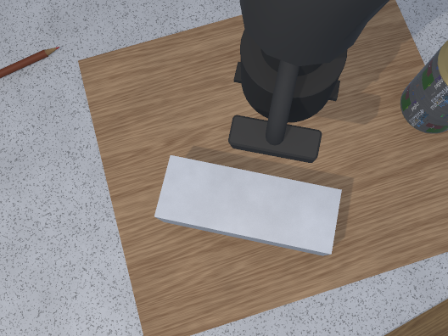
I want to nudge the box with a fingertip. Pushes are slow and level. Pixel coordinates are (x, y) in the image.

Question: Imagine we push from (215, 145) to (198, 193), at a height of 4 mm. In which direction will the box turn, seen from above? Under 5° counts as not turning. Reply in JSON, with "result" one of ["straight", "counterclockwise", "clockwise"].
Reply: {"result": "counterclockwise"}
